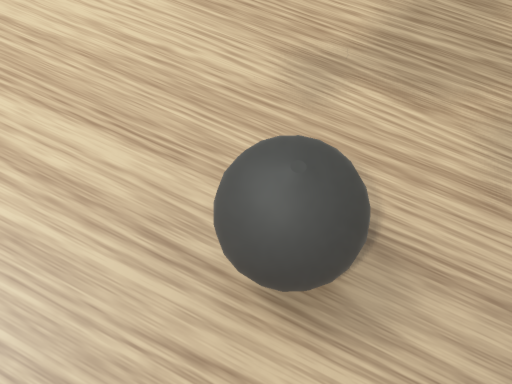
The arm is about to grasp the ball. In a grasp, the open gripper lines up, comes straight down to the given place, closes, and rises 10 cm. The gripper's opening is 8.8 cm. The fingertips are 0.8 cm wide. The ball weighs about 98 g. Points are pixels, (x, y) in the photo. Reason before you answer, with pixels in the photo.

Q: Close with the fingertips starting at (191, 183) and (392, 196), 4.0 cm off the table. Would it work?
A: Way in: clear.
The fingers overlap it by 2.7 cm from their tips.
Width at the pads: 6.4 cm
Once gripped, the pads press on it about 15° from head-on.
Weight: about 98 g
Center of mass: (290, 213), 0.8 cm horizontally from the middle of where it's gripped
The pads can hold that.
Answer: Yes.
